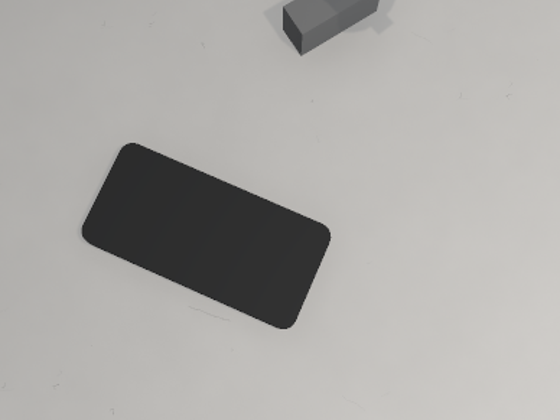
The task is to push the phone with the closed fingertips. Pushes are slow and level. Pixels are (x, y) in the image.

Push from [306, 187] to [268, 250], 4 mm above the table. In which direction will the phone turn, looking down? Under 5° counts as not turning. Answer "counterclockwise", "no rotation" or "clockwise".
clockwise
